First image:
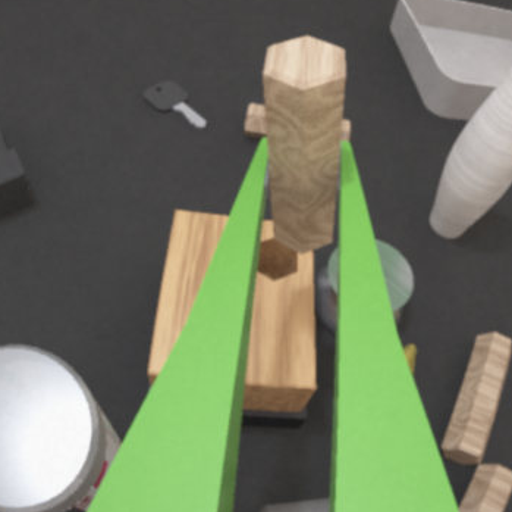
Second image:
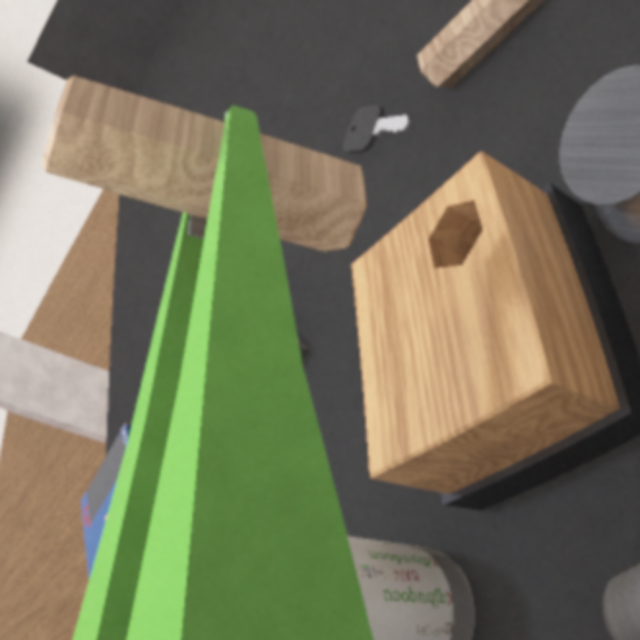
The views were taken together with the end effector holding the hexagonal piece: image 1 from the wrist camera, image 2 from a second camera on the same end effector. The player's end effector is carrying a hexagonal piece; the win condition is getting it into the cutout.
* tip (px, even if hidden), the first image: [303, 229]
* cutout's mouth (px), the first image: [274, 258]
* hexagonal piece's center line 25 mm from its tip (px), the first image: [304, 179]
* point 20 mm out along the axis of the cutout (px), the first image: [281, 230]
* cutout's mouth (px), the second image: [454, 234]
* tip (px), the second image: [347, 210]
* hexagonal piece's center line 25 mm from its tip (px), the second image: [245, 180]
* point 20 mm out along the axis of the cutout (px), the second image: [403, 207]
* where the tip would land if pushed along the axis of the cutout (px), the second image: [476, 274]
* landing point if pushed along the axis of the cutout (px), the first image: [283, 294]
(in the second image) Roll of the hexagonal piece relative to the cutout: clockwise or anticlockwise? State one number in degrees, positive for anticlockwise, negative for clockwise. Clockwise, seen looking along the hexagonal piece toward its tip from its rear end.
-4
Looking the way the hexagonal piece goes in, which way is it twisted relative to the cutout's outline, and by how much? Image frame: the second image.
Clockwise, 4°
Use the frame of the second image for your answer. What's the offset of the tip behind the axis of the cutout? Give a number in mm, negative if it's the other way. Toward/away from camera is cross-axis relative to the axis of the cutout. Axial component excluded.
-16.2
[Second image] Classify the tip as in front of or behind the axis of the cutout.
in front
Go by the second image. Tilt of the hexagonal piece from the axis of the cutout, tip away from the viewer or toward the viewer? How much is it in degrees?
5 deg toward
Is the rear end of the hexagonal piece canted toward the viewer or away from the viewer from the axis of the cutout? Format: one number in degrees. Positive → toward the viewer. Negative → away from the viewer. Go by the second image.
-5
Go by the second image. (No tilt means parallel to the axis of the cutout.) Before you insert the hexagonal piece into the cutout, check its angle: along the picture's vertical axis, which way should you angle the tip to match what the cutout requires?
Down
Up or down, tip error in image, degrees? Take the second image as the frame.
Up 9°
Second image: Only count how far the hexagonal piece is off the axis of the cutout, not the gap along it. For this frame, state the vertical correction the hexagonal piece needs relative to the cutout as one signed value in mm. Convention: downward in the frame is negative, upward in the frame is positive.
+7.0 mm
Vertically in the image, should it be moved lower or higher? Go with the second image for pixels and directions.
Higher
